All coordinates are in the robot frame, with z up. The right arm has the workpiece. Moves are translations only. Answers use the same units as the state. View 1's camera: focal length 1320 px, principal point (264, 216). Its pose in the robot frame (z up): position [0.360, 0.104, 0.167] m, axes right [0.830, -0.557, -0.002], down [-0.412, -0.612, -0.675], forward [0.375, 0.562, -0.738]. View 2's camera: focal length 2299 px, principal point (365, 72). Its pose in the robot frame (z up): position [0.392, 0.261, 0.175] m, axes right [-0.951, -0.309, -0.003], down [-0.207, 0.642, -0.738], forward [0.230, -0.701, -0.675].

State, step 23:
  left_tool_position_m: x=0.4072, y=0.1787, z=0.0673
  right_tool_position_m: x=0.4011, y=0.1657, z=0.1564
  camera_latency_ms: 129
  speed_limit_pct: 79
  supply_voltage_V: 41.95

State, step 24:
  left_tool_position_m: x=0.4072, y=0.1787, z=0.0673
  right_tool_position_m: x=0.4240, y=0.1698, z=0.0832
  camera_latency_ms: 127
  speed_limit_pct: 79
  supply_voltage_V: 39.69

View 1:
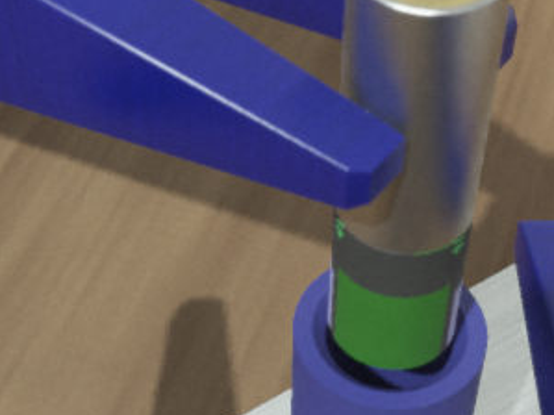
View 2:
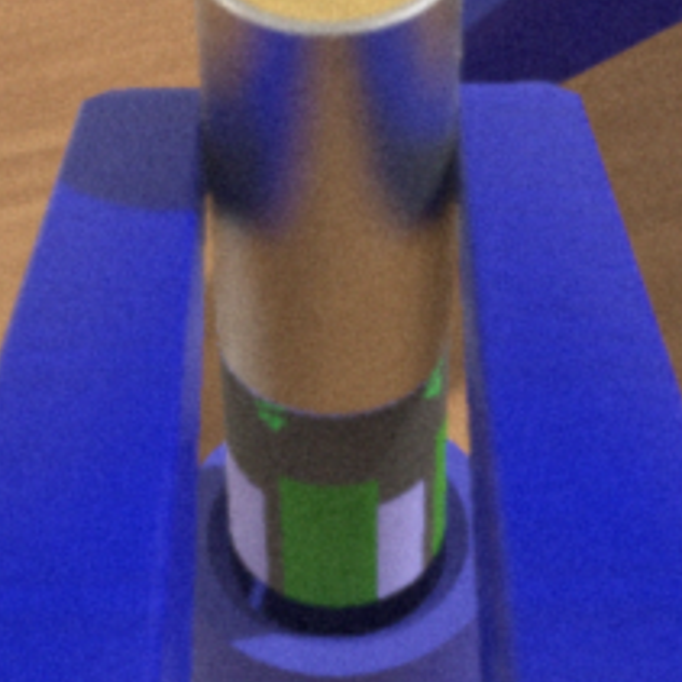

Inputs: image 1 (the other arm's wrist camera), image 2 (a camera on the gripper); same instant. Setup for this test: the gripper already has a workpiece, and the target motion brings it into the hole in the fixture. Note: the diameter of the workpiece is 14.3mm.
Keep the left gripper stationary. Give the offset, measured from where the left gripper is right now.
x=0.0000, y=0.0000, z=0.0000
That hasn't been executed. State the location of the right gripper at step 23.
x=0.4011, y=0.1657, z=0.1564
